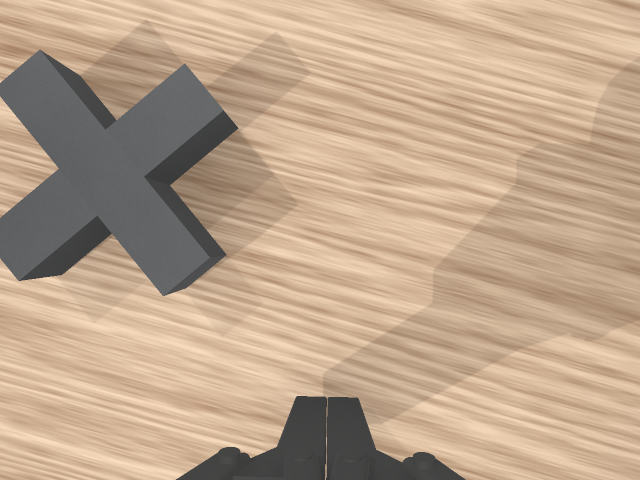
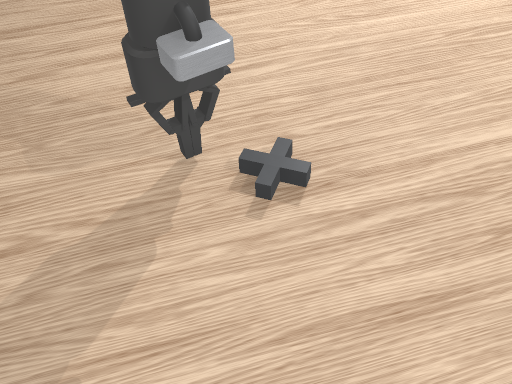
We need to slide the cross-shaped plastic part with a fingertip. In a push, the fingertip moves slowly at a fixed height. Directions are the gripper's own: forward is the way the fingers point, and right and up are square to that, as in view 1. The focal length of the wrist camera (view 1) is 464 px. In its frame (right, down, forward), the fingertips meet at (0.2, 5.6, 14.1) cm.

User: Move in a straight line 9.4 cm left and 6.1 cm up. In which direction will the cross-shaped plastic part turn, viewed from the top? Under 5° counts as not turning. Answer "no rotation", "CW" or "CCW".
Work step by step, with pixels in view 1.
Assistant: The push goes from (326, 423) to (25, 216).
In view 1, it goes mostly left.
The center of mass is at (118, 177). Projected to the push's height, it's at (123, 178).
The push's line passes below the center of mass.
Pushing left, below the center of mass, turns it clockwise.
Answer: CW
